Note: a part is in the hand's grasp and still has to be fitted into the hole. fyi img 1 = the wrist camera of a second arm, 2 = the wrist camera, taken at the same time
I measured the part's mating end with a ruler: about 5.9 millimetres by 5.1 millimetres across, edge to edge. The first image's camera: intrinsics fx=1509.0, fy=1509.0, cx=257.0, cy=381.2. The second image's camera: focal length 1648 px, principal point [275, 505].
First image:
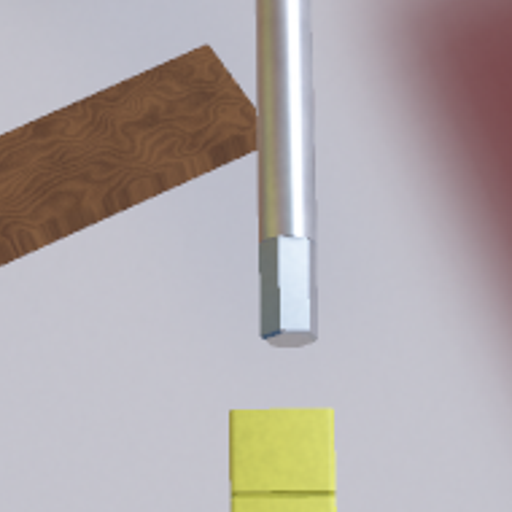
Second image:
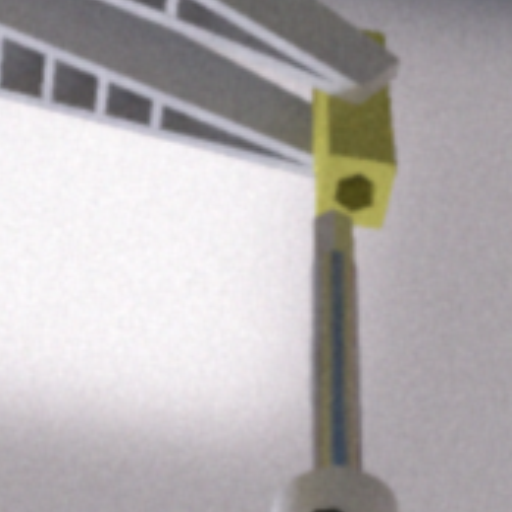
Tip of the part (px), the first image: [289, 340]
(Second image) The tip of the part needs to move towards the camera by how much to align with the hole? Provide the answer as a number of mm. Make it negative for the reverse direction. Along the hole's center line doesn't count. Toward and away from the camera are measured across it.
0
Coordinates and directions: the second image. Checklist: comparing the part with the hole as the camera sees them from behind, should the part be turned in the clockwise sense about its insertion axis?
Yes
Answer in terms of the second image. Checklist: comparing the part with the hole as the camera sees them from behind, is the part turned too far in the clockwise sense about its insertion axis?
No
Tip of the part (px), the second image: [333, 226]
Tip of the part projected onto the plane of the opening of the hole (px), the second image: [332, 195]
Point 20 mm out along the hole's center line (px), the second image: [360, 280]
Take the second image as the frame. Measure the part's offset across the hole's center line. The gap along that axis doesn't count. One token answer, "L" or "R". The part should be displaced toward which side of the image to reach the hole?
R
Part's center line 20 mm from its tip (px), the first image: [286, 154]
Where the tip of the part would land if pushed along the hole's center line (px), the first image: [290, 413]
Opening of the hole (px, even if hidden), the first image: [281, 421]
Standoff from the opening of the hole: 7 mm
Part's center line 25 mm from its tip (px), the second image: [334, 342]
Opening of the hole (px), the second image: [355, 192]
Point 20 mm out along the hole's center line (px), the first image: [279, 233]
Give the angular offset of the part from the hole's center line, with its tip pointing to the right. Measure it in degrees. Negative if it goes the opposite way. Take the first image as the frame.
0
